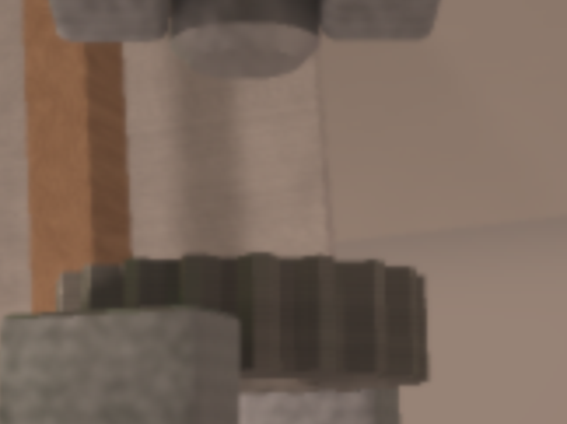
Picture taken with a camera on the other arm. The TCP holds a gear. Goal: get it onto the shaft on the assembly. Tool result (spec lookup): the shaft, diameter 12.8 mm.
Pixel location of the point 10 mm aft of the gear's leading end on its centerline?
(241, 382)
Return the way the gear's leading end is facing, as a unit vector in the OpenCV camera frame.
[-0.01, -0.98, 0.20]
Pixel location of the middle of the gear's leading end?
(240, 281)
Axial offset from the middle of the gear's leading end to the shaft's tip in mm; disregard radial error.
14.9 mm
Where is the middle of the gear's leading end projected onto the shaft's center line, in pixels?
(246, 239)
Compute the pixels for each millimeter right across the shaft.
11.8
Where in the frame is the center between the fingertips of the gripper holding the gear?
(226, 338)
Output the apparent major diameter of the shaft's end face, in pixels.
110
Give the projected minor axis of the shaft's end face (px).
31
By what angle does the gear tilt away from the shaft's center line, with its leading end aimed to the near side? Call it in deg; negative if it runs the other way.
0
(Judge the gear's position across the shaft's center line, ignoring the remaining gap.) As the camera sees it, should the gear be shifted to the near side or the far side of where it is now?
the near side
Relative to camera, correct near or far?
Near
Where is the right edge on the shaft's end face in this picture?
(300, 64)
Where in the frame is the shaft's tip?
(245, 64)
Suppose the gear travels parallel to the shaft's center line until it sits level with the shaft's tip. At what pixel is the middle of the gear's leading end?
(239, 134)
